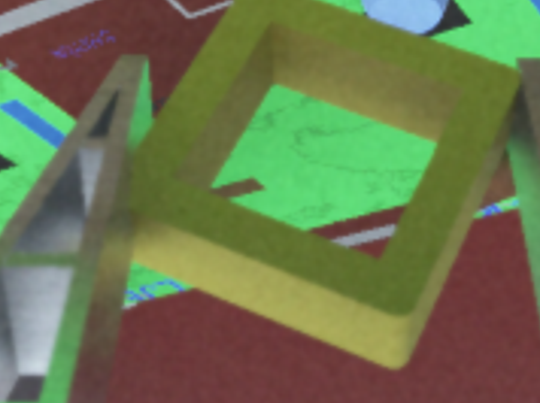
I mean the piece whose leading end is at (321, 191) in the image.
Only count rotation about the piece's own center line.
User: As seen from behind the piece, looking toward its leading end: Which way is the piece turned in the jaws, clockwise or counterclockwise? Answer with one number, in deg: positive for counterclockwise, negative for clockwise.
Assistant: -24

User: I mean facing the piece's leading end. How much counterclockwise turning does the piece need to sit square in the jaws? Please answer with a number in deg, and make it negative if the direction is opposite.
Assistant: -24

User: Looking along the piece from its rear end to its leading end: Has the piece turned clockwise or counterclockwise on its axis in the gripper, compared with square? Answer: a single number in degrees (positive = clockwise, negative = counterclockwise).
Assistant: 24
